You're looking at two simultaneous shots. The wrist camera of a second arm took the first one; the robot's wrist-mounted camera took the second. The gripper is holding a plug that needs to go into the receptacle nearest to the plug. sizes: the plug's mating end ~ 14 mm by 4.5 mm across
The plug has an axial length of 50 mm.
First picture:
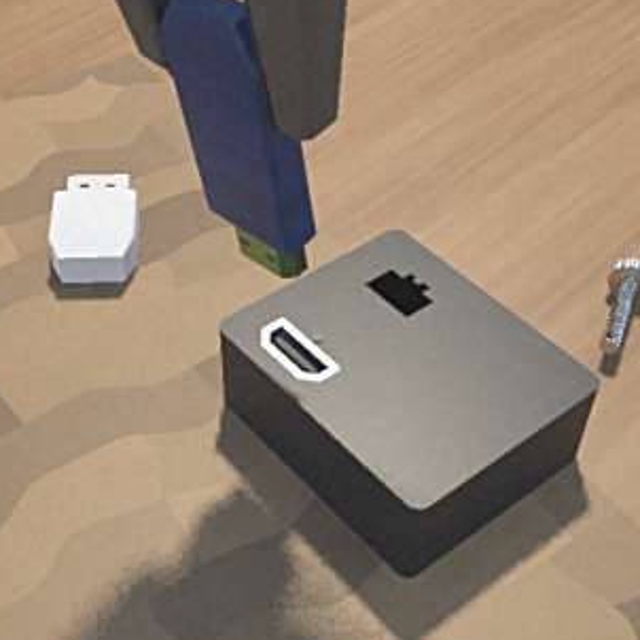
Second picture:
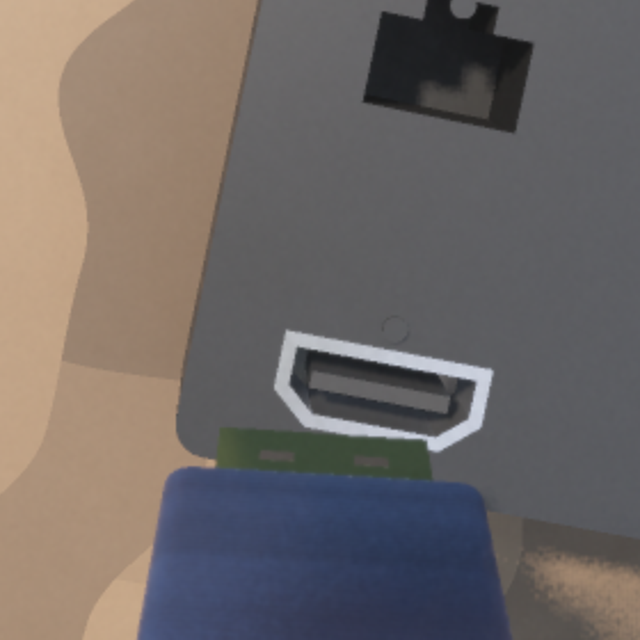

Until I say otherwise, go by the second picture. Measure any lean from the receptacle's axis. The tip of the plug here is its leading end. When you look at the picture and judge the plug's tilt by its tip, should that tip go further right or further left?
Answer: The tip should go further left.

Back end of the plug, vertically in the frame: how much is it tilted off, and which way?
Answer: 10°, down

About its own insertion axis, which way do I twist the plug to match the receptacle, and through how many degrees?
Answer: Clockwise, through 8 degrees.

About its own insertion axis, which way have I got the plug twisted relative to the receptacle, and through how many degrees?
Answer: Counterclockwise, through 8 degrees.

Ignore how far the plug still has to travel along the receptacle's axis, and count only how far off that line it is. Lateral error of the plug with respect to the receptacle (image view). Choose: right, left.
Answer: Left
